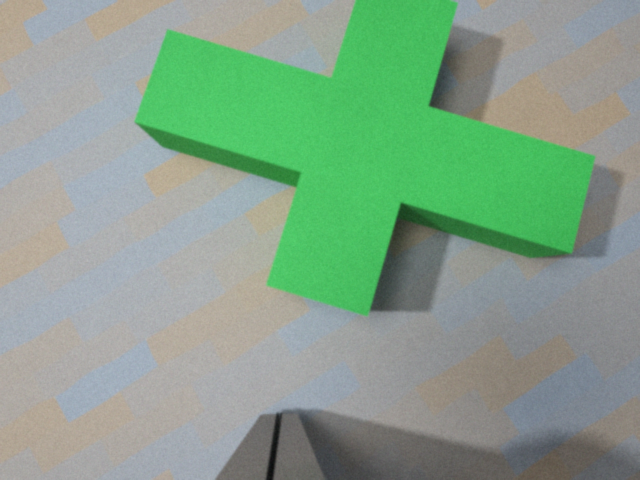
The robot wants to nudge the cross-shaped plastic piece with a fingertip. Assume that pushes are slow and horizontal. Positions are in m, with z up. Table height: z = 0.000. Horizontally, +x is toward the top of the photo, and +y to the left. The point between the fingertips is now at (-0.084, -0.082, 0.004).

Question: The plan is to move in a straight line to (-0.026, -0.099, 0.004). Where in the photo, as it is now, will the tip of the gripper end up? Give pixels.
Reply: (339, 218)

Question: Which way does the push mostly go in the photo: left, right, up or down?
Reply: up

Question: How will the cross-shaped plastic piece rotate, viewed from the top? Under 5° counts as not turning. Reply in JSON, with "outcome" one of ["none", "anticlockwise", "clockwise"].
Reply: {"outcome": "none"}
